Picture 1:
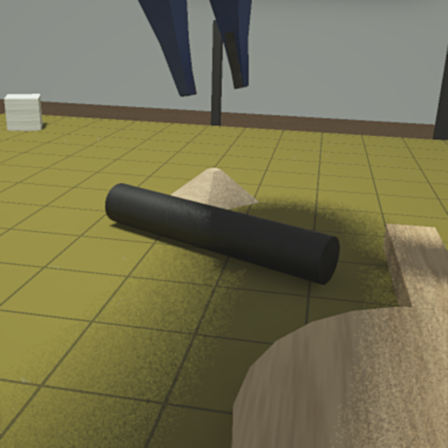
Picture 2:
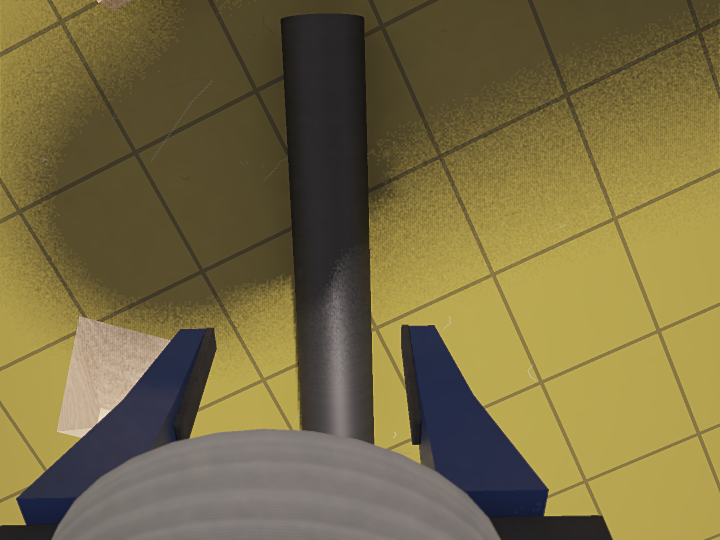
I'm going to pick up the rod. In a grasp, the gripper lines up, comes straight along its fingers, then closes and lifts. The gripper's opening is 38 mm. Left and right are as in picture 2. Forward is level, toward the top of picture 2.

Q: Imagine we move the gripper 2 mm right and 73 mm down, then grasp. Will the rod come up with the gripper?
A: Yes.
